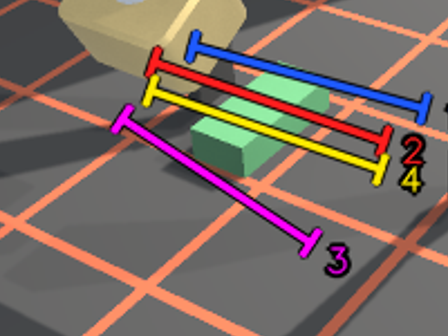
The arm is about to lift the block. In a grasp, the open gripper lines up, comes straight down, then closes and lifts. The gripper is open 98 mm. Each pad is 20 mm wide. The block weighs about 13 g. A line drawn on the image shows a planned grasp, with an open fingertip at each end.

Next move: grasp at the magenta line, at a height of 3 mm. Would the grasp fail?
Yes
